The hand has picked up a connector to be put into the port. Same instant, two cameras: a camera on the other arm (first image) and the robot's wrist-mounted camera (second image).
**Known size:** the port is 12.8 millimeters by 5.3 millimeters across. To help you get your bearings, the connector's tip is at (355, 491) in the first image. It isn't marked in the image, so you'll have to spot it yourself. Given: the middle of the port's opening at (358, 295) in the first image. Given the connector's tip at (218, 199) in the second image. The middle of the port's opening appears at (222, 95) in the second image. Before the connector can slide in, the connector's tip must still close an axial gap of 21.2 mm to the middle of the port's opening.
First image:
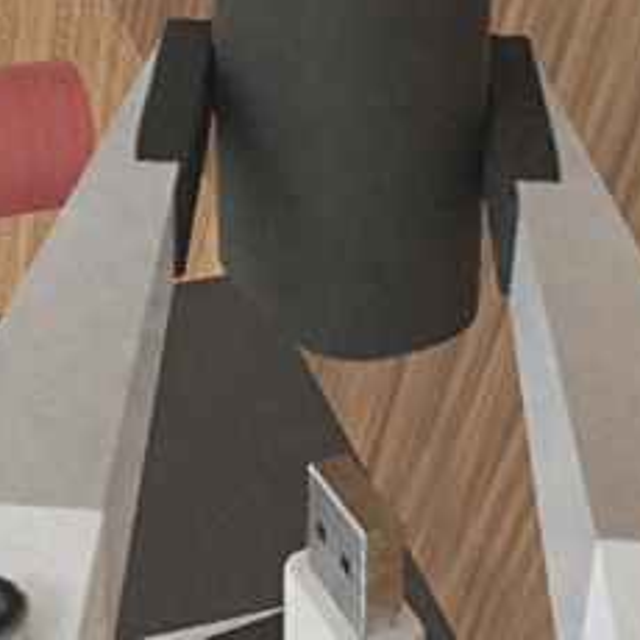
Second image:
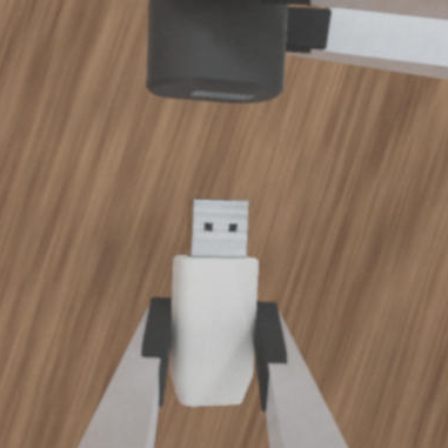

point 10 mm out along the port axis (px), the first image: (356, 389)
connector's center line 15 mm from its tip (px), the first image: (353, 620)
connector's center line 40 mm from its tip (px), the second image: (210, 387)
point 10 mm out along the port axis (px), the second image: (220, 144)
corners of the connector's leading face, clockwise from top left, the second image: (187, 198), (193, 198), (249, 200), (241, 200)
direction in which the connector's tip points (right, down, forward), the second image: [0.03, -0.99, -0.10]
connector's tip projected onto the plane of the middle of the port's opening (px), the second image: (222, 95)
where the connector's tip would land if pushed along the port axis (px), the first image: (357, 295)
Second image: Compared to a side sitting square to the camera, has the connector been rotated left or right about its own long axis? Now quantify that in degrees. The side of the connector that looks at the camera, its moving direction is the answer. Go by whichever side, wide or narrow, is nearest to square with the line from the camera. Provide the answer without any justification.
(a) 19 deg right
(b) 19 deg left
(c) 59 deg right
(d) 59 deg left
a
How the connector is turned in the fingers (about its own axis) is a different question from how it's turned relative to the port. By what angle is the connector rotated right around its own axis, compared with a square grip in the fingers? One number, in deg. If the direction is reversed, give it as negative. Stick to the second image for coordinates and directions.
17
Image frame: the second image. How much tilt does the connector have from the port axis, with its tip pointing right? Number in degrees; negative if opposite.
0
